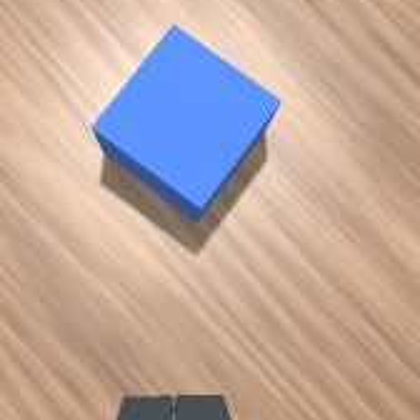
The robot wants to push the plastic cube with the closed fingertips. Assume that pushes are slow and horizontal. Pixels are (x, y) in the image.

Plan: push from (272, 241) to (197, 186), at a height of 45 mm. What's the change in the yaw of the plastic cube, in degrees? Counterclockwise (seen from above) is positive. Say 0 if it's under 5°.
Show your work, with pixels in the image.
In the image, it goes mostly left.
The center of mass is at (185, 129). Projected to the push's height, it's at (186, 119).
The push's line passes below the center of mass.
Pushing left, below the center of mass, turns it clockwise.
Answer: -19
